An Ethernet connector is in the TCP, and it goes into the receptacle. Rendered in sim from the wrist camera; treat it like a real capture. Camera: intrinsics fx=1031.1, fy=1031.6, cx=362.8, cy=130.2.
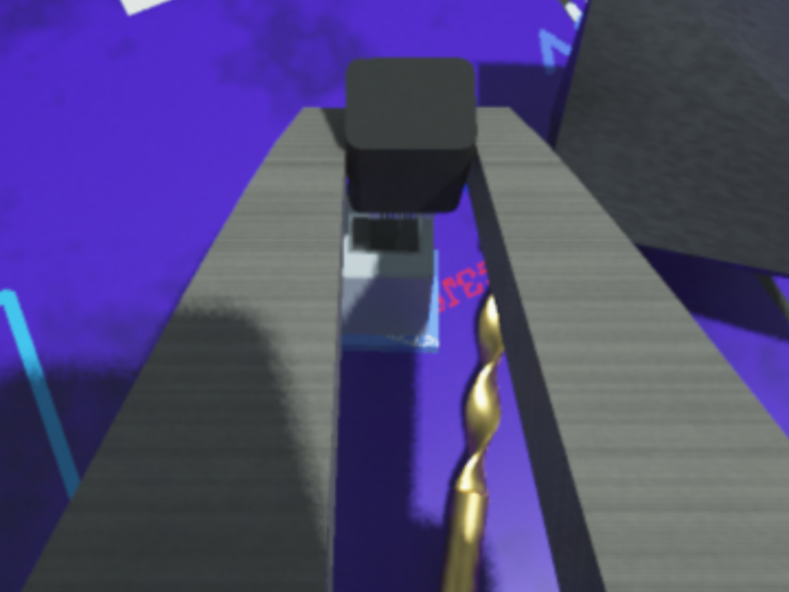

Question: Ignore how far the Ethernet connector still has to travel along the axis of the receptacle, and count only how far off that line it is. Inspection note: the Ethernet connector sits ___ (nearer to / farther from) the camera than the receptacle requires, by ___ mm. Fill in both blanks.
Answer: Farther from, 2.9 mm

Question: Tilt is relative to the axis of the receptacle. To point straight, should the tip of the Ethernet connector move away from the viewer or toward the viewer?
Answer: toward

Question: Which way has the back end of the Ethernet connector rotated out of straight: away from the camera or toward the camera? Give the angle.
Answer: Toward the camera, 16°

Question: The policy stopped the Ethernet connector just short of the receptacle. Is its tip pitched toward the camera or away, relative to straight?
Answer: Its tip is pitched away from the camera.

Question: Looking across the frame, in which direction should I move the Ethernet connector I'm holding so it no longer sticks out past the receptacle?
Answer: To the left.
